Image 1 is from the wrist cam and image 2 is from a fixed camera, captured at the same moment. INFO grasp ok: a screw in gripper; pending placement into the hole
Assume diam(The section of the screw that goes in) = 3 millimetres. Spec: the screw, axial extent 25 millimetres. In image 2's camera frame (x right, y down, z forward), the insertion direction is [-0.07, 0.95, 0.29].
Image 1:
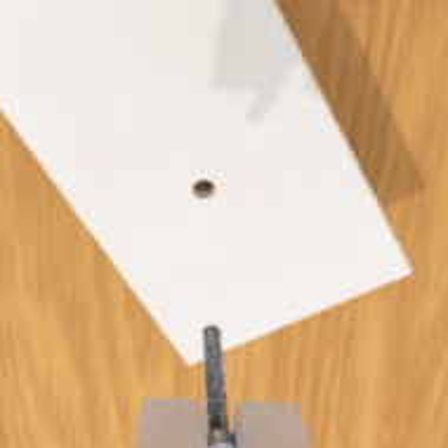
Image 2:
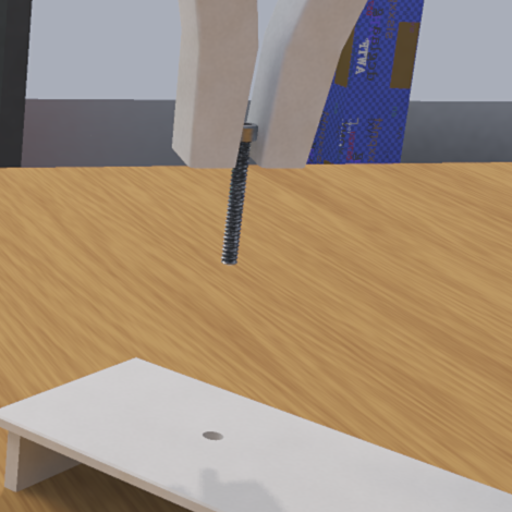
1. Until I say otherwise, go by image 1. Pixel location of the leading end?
(211, 331)

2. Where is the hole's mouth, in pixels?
(203, 189)

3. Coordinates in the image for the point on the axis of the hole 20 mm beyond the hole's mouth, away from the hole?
(209, 267)

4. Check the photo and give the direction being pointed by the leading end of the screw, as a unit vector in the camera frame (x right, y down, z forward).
[-0.04, -0.76, 0.65]

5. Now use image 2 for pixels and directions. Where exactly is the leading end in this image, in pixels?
(228, 263)

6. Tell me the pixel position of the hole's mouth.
(212, 435)

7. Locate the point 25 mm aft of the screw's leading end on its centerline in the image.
(244, 123)

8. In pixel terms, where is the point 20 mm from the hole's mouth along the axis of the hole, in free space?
(224, 332)

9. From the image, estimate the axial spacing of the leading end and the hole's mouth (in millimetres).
32.4 mm

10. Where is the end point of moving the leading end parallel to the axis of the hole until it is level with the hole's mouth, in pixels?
(209, 431)

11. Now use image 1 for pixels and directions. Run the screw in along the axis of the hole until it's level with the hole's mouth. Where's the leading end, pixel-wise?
(201, 199)

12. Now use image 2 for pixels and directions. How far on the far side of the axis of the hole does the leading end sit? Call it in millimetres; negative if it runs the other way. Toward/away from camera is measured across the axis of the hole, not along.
1.8

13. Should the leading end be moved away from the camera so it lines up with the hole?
no
